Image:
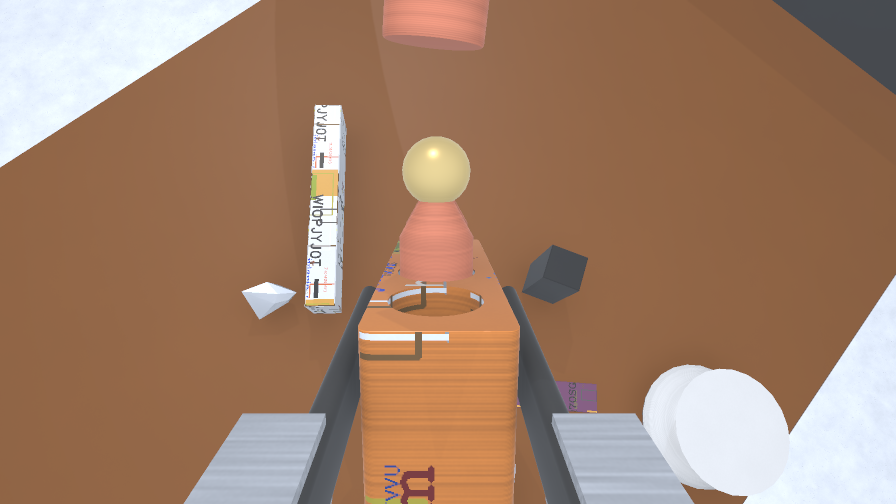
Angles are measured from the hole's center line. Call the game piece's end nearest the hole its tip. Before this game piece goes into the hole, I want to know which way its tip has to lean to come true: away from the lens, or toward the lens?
Toward the lens
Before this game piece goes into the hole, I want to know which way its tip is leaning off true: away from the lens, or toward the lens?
Away from the lens
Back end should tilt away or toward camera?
away
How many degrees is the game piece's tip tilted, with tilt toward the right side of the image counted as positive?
-5°
